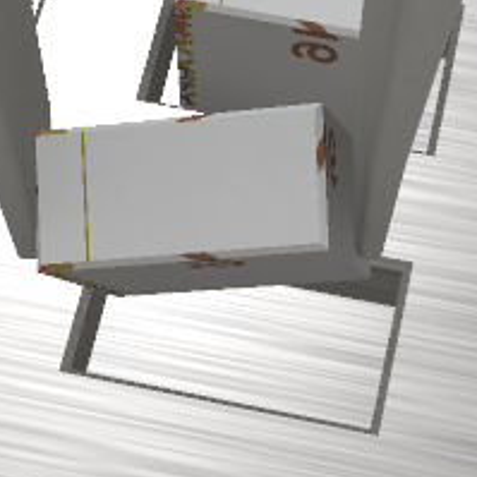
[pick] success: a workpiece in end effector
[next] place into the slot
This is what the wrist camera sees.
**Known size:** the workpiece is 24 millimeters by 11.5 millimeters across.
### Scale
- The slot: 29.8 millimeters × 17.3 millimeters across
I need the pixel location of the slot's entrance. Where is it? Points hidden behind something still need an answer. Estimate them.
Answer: (238, 316)
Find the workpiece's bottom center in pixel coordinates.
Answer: (240, 226)
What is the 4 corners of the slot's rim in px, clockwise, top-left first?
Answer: (112, 211), (403, 267), (371, 426), (69, 365)
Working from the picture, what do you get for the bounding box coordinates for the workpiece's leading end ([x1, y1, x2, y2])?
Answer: [119, 159, 365, 291]
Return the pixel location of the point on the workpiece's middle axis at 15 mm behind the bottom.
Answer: (197, 201)
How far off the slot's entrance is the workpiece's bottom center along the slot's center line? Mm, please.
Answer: 11 mm
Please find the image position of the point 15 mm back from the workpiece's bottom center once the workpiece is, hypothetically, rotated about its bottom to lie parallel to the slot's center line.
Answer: (240, 140)
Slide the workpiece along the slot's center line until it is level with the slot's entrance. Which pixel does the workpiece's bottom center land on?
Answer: (240, 281)
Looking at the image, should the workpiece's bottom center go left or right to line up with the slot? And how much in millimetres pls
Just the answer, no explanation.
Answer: 0 mm
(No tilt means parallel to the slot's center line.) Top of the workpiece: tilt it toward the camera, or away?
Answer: Away
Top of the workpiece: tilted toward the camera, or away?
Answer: Toward
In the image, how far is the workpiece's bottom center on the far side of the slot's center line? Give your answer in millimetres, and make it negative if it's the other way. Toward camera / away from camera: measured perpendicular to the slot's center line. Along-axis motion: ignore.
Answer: 4
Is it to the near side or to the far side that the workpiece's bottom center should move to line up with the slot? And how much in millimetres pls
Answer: 4 mm to the near side
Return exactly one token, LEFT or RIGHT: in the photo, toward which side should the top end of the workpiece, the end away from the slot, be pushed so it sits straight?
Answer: RIGHT
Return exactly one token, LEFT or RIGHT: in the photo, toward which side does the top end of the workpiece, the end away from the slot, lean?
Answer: LEFT
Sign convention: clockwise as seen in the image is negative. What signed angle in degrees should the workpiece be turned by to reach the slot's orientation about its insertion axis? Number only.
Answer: -12.4
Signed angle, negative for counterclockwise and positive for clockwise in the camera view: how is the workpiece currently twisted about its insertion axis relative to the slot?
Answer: -12.4°
